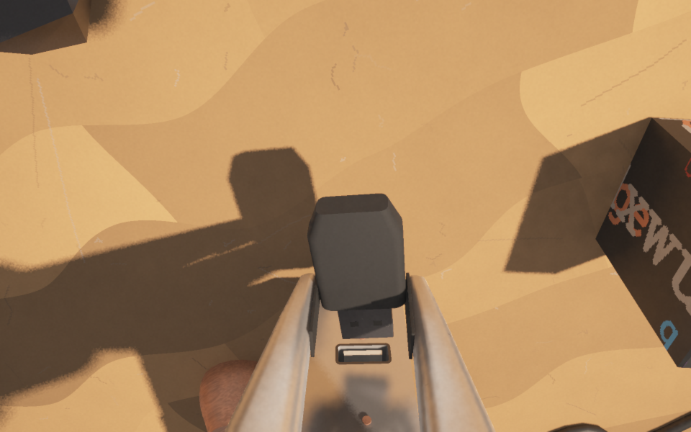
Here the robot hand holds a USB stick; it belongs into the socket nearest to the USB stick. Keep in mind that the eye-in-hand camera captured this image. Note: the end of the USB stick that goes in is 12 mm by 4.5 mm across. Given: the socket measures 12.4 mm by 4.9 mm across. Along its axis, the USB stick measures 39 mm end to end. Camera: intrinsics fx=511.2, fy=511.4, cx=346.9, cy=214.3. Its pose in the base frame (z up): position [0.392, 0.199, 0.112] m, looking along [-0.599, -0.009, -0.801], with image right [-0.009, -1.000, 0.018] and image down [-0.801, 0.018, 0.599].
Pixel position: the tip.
(367, 330)
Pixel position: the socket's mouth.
(363, 353)
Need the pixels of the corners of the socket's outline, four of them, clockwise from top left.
(338, 346), (387, 345), (389, 361), (338, 362)
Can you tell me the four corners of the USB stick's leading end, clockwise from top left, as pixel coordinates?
(342, 324), (393, 322), (393, 337), (342, 339)
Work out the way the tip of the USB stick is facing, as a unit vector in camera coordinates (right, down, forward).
[0.10, 0.76, 0.65]
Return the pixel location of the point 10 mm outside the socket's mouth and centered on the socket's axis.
(363, 326)
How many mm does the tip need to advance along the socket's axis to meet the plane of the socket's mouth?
9.6 mm
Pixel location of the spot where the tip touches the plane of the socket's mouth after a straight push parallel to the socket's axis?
(367, 356)
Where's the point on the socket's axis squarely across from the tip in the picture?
(363, 327)
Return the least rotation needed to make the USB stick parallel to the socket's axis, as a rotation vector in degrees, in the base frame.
[0, 4, -5]
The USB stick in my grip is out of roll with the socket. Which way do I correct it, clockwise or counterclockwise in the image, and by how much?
Counterclockwise, by 3°.
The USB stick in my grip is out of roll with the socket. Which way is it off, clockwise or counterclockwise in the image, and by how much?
Clockwise, by 3°.
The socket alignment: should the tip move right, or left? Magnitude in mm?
left, 1.0 mm
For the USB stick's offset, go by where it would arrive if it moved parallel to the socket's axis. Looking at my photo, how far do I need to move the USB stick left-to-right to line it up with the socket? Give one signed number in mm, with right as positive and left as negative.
-1.0 mm
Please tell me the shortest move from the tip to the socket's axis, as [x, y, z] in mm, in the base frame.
[0.0, 1.0, -1.0]
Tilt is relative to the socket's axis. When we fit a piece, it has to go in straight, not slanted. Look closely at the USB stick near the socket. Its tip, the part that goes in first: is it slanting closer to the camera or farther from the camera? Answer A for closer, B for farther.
B
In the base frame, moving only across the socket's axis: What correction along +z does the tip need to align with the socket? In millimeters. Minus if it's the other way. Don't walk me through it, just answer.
-1.0
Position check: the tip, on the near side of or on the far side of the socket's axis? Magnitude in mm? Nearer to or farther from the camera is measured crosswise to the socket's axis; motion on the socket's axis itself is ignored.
near side, 0.9 mm
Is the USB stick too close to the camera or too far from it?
Too close
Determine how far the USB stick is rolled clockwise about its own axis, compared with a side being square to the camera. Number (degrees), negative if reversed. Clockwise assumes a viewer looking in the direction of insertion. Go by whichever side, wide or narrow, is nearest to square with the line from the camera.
6
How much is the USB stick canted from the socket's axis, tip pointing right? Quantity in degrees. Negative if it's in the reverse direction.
5
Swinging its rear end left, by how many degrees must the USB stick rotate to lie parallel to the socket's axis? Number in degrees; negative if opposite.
-5
